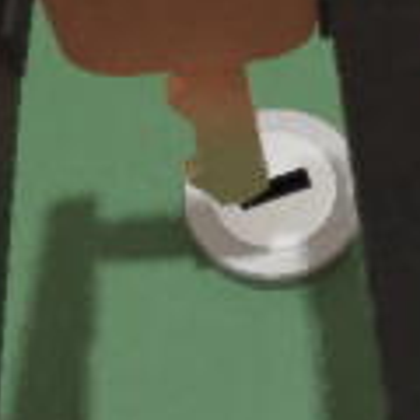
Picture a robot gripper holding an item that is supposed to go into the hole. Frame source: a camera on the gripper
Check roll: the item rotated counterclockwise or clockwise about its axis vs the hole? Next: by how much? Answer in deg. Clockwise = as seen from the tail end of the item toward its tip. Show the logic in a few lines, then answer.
Across its tip, its midline runs from (220, 195) to (244, 192)
Matched to the hole, that would run from (221, 197) to (243, 190)
So it's rolled about 13° clockwise
Final answer: 13° clockwise
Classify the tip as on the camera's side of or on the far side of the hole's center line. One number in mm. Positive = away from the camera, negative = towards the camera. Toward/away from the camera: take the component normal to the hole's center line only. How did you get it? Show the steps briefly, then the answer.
Tip at (232, 193), hole at (273, 188)
Gap along the axis ≈ 15.4 mm
Pushed straight in, it lands at (249, 258)
Its miss has a component of 62.3 px towards the camera
Scale that way ≈ 8.38 px/mm
Offset = 62.3 / 8.38 = 7.4 mm
Final answer: -7.4
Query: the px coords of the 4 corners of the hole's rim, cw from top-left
(234, 190), (304, 166), (313, 187), (242, 211)
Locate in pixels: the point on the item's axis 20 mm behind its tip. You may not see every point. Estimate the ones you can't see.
(205, 92)
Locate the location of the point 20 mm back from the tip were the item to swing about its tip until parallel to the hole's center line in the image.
(205, 92)
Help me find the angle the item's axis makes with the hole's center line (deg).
0
